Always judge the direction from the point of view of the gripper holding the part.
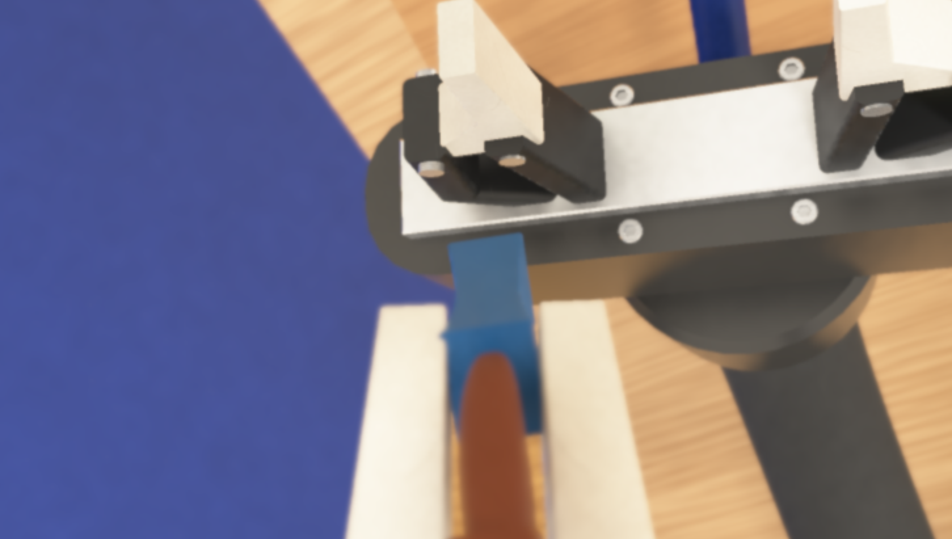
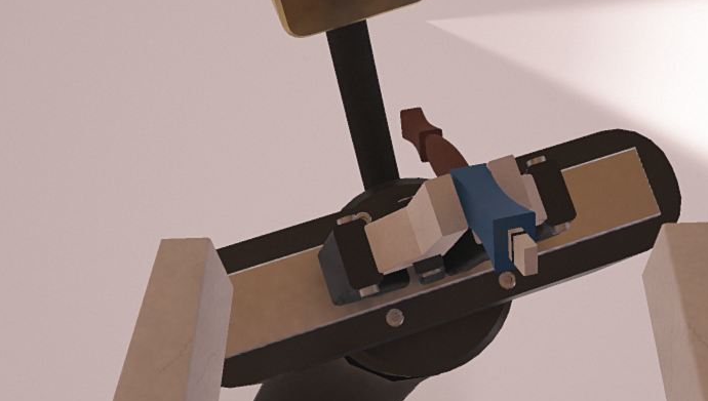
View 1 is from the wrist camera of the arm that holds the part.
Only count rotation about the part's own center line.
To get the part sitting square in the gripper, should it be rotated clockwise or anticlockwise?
Clockwise

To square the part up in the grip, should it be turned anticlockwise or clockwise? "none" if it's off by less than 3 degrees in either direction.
Clockwise
